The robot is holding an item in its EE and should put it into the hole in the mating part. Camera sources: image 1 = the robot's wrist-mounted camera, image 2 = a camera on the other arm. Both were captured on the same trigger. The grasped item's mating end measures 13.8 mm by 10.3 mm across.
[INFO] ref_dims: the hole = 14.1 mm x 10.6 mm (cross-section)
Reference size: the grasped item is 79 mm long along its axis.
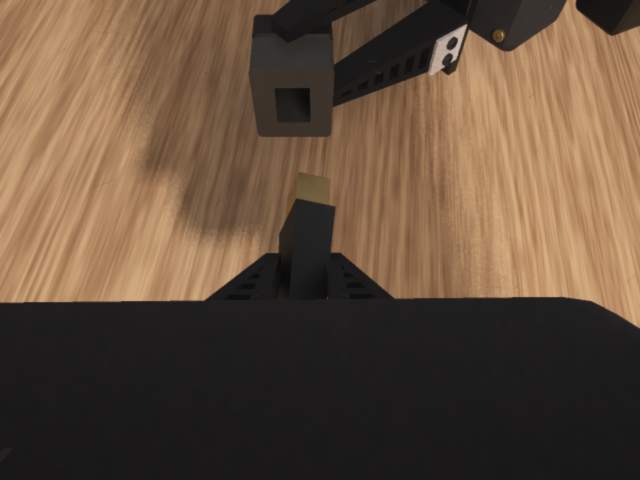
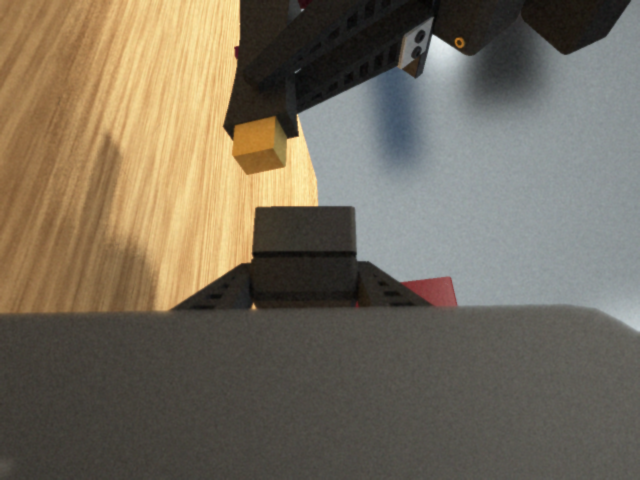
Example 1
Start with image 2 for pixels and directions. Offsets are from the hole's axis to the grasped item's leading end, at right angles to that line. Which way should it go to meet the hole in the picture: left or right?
Right
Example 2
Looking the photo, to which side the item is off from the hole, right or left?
Left
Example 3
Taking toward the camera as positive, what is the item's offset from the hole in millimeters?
2.8 mm
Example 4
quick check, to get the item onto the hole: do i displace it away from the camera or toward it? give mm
away from the camera, 2.8 mm
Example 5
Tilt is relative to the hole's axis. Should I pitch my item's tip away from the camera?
Yes.
